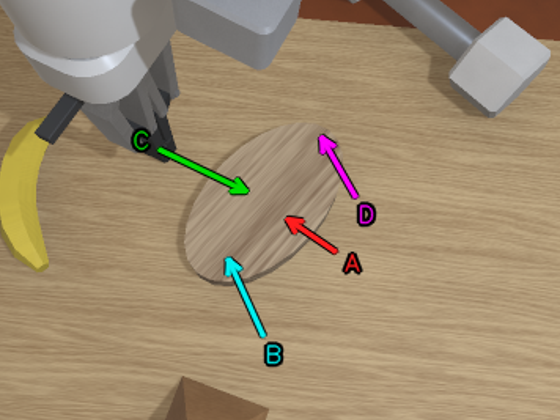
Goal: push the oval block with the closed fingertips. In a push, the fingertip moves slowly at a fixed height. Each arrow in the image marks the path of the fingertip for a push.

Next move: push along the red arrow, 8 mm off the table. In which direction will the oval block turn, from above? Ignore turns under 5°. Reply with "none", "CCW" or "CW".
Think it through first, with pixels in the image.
The push goes from (335, 251) to (288, 219).
In the image, it goes mostly left.
The center of mass is at (266, 201).
The push's line passes through the center of mass.
Pushing left, through the center of mass, slides it with almost no turn.
Answer: none
